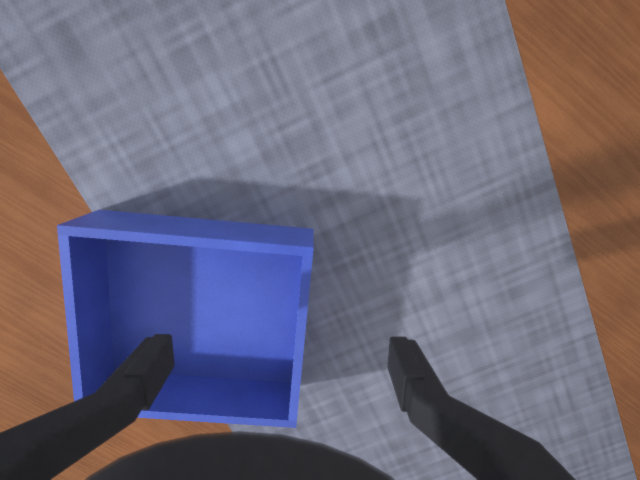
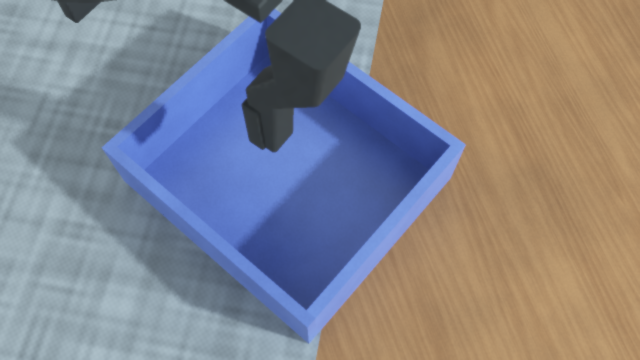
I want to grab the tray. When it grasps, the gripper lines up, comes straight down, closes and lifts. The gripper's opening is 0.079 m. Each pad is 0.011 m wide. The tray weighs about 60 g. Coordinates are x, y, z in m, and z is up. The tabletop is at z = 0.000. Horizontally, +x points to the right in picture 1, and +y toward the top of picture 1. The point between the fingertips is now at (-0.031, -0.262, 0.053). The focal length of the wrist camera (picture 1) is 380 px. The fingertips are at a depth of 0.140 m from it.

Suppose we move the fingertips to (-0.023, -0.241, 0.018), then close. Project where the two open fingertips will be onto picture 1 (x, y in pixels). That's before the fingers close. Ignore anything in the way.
(213, 262) and (392, 265)

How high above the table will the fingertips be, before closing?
0.018 m

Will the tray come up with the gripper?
Yes.

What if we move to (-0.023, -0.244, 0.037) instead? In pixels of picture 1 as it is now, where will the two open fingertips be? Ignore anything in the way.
(203, 287) and (402, 289)

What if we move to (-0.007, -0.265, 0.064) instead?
(234, 374) and (463, 376)

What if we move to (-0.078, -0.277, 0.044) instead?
(67, 370) and (266, 372)

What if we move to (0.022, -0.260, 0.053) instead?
(317, 344) and (528, 346)

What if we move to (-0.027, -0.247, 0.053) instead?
(179, 311) and (400, 314)
